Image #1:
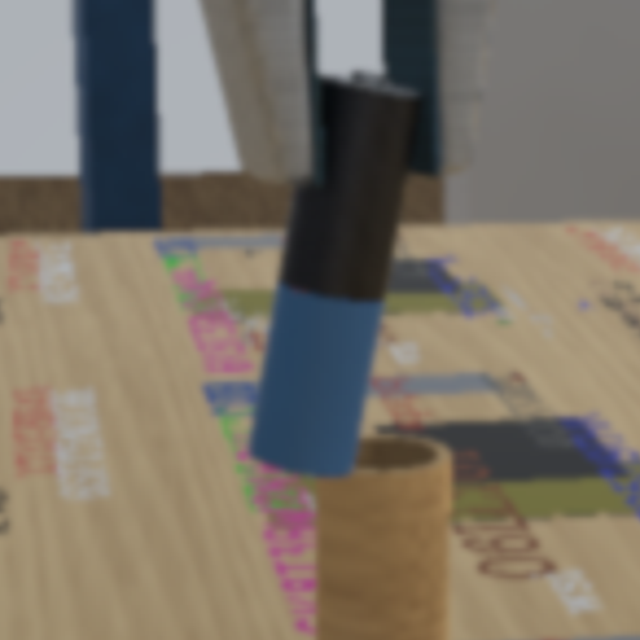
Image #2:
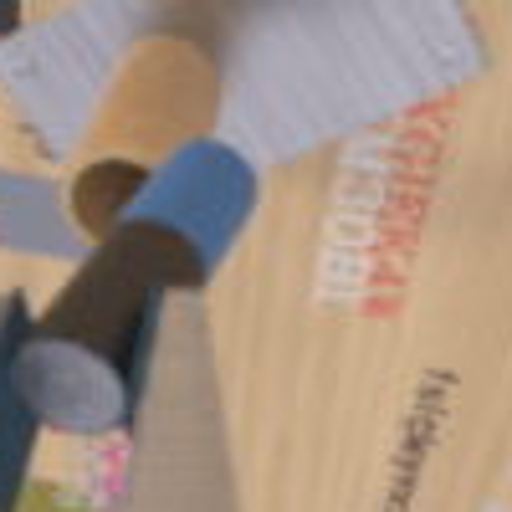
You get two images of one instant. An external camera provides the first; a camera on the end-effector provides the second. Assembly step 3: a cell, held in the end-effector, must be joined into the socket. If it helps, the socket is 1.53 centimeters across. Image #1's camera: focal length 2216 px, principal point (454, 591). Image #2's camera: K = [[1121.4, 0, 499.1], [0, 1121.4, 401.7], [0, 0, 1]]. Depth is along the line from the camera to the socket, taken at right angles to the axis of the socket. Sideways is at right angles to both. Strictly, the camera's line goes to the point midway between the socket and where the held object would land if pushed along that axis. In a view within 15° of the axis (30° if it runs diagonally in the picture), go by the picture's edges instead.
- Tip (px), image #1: (299, 464)
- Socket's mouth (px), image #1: (382, 453)
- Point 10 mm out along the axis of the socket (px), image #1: (383, 382)
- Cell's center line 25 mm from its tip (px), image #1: (333, 278)
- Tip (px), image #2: (212, 182)
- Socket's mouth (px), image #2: (123, 206)
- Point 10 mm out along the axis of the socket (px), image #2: (110, 240)
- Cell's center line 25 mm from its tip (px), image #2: (149, 271)
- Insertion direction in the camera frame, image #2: [-0.07, -0.63, 0.78]
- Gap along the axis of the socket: 1.4 mm
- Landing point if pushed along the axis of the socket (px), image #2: (214, 178)
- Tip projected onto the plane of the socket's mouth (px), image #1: (299, 474)
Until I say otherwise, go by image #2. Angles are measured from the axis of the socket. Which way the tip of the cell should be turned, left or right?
It should be turned to the left.
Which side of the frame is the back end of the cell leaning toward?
Left
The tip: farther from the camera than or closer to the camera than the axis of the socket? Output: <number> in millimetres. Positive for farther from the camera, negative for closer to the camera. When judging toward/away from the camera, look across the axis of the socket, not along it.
-9.8
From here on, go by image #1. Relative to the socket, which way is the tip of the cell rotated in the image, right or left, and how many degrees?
Left, 11 degrees
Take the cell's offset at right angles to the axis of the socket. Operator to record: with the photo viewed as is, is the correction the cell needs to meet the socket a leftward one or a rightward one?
Rightward
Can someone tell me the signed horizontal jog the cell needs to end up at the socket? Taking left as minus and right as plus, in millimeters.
+11.2 mm
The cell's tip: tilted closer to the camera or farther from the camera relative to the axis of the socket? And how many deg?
4° closer
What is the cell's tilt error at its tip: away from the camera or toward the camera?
The tip is off by 4° toward the camera.
